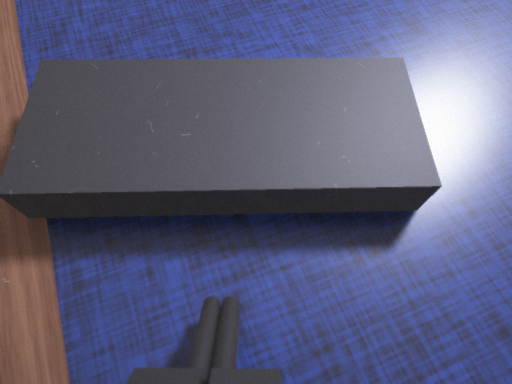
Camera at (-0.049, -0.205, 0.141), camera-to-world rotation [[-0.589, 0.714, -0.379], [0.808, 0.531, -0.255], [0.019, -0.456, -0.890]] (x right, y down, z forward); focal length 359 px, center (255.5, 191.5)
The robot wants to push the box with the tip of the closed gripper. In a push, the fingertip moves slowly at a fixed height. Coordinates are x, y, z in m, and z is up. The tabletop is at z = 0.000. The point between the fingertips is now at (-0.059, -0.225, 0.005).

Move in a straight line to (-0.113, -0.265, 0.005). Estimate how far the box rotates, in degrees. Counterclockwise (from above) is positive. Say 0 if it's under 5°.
0

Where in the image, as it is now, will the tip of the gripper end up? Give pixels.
(225, 156)
